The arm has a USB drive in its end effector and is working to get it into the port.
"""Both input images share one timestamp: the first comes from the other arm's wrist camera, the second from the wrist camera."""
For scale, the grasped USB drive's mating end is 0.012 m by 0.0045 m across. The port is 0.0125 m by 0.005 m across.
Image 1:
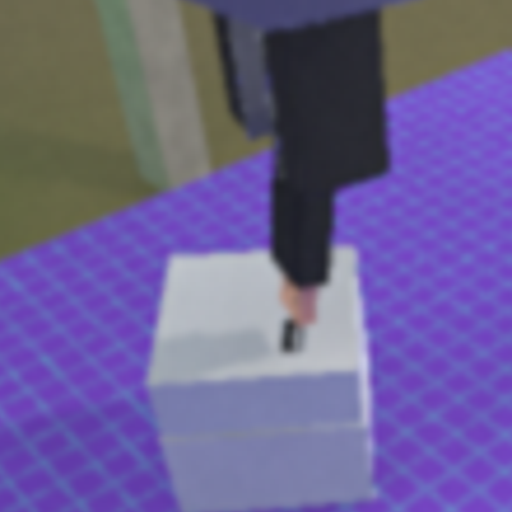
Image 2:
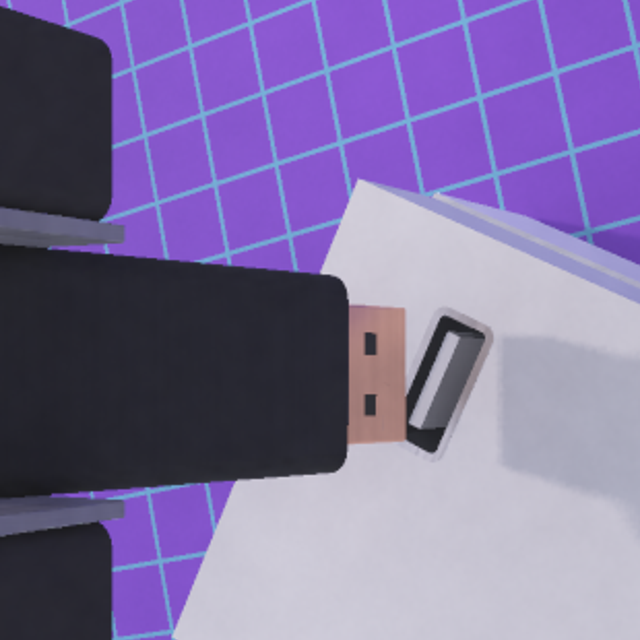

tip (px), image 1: x=297, y=312
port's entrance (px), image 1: x=292, y=335
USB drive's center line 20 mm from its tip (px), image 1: x=301, y=241
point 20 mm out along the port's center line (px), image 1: x=282, y=270
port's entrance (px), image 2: x=438, y=384
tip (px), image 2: x=386, y=374
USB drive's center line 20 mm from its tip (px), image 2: x=243, y=373
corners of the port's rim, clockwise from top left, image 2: x=442, y=313, x=487, y=335, x=434, y=455, x=391, y=432
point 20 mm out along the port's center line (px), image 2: x=340, y=386
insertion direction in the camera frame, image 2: [0.51, 0.00, 0.86]
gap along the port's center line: 7.3 mm
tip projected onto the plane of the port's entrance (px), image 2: x=419, y=374
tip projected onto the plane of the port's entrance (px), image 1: x=301, y=335
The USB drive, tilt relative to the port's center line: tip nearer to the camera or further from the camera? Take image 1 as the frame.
nearer
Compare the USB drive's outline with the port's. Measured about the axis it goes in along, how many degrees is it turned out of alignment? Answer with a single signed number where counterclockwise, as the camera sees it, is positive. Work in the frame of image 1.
+25 degrees
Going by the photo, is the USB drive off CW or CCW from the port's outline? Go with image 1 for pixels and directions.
It's off 25° CCW.
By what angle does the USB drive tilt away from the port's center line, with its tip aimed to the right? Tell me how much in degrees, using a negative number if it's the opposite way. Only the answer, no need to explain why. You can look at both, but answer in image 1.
-9
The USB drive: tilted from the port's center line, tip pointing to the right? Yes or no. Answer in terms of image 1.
no
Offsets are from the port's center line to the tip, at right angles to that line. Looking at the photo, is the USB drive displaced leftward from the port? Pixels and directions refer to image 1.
No
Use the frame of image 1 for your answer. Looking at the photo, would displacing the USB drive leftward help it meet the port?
Yes
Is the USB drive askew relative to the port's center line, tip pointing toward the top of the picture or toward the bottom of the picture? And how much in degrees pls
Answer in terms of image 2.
0°
